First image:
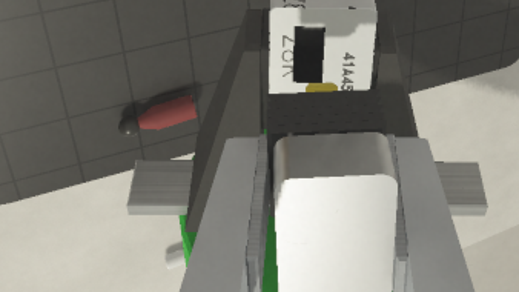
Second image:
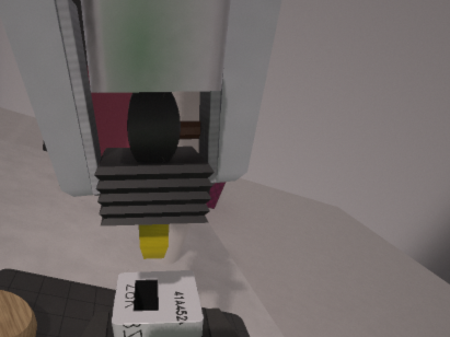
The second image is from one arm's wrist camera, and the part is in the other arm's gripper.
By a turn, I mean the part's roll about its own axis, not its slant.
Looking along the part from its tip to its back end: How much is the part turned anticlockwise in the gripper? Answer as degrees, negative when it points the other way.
0
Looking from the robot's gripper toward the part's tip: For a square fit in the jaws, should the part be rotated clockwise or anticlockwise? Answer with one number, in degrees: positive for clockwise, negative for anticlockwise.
0
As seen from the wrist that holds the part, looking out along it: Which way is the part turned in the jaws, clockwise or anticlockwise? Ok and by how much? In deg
0°
